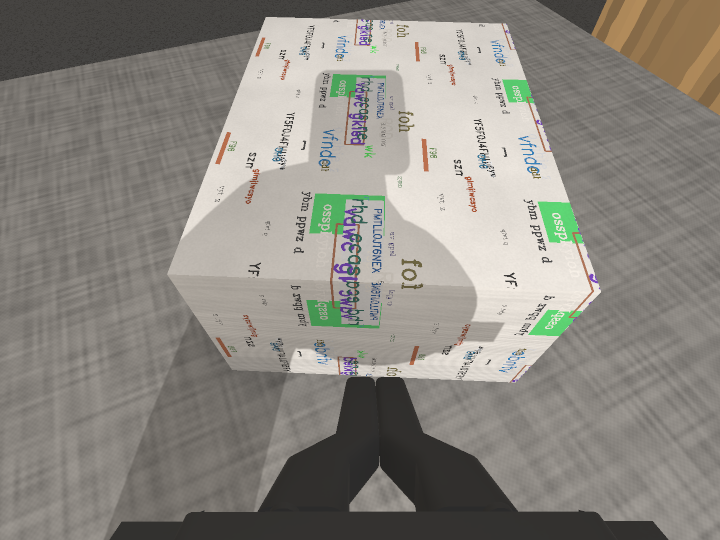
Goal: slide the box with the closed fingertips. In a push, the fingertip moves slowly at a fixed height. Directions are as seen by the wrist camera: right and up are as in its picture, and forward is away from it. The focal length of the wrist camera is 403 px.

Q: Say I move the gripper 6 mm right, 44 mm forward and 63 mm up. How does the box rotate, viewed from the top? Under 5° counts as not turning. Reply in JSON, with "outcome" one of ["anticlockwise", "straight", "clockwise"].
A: {"outcome": "straight"}

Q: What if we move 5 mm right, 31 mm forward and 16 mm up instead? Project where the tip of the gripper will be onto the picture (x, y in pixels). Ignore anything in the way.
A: (385, 328)

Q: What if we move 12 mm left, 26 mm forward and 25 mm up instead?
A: (339, 305)

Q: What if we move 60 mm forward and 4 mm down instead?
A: (371, 361)

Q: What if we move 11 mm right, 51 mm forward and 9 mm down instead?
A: (397, 378)
